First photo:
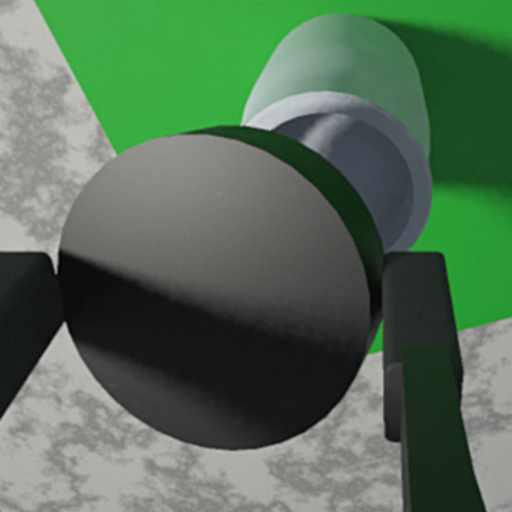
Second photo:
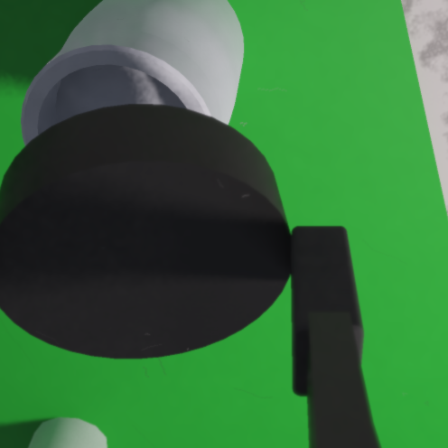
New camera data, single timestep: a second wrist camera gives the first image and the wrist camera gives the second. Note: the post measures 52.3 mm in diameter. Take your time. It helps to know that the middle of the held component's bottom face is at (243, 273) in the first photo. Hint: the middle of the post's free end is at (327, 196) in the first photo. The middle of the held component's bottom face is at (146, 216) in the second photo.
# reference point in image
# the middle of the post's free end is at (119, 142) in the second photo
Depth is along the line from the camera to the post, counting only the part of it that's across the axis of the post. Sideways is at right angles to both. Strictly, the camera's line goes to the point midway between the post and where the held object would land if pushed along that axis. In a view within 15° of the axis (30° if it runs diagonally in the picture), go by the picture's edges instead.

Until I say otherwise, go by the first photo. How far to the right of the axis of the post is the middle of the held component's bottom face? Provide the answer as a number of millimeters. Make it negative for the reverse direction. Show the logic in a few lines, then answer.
Leading end at (243, 273), post at (327, 196)
Gap along the axis ≈ 37.0 mm
Pushed straight on, it lands at (269, 196)
Its miss has a component of 56.8 px to the left
Scale that way ≈ 4.08 px/mm
Offset = 56.8 / 4.08 = 13.9 mm
So: -13.9
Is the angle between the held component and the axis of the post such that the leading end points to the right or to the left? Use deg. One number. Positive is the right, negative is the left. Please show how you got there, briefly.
Leading end at (243, 273)
10 mm back along its center line: (222, 289)
If it were straight, that would be at (233, 300)
The difference has a component of 13.5 px to the left
At about 5.48 px/mm, that's 13.5 / 5.48 = 2.5 mm
Its tail end leans asin(2.5 / 10) = 14° that way, so its leading end points to the right
So: +14
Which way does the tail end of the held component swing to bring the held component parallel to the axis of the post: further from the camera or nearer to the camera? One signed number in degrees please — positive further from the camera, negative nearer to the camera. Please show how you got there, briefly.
Leading end at (243, 273)
10 mm back along its center line: (222, 289)
If it were straight, that would be at (233, 300)
The difference has a component of 7.3 px nearer to the camera
At about 4.47 px/mm, that's 7.3 / 4.47 = 1.6 mm
Its tail end leans asin(1.6 / 10) = 9° that way, so its leading end points further from the camera
So: +9
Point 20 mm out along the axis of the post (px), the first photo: (321, 234)
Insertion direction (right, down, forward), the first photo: [0.00, -0.47, 0.88]
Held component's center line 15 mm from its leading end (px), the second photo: (148, 269)
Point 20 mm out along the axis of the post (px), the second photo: (99, 178)
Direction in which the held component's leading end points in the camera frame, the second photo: [-0.19, -0.70, 0.69]
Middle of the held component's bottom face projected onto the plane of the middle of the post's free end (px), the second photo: (172, 143)
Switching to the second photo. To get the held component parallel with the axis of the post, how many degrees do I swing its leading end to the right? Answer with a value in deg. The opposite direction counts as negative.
+16
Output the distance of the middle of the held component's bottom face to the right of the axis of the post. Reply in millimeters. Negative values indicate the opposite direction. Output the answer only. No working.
+12.8
